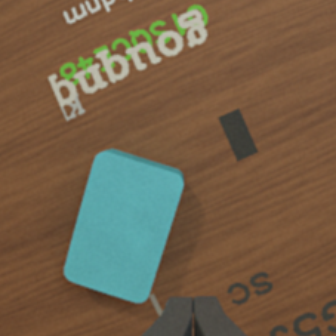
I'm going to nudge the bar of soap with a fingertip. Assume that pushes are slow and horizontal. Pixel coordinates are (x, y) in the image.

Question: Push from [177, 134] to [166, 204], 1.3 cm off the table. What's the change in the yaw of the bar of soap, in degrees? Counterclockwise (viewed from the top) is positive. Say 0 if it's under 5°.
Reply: -15
